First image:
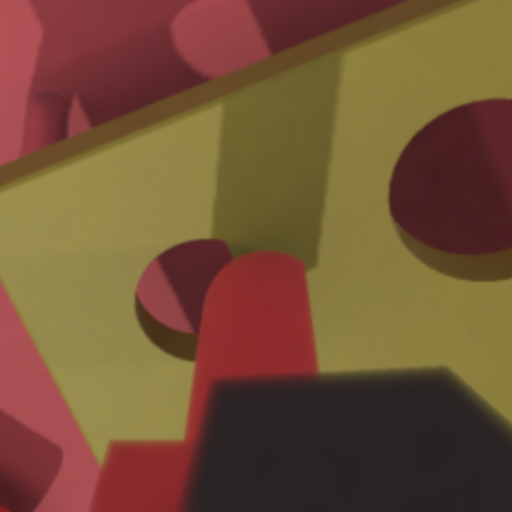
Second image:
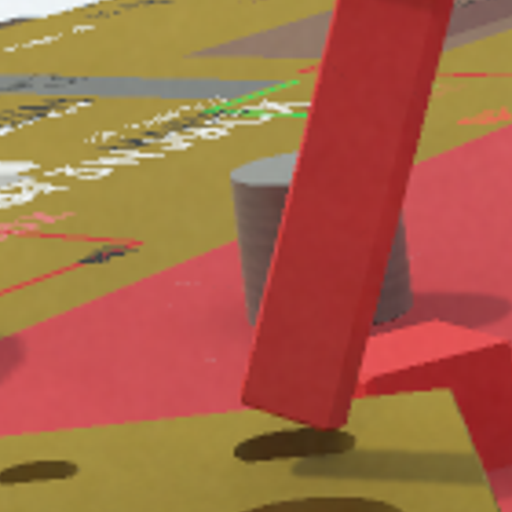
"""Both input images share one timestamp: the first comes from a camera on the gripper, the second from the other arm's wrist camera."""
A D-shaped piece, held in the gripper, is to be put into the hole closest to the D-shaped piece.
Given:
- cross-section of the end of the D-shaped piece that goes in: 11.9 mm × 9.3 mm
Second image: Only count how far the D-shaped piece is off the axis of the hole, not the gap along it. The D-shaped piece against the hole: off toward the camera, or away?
toward the camera
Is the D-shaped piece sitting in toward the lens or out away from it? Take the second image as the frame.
in
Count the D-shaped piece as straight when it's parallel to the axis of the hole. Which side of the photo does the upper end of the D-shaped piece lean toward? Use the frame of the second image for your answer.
The right.
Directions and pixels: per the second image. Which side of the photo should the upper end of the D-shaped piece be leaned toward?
The left.
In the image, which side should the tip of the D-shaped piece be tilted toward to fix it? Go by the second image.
Right
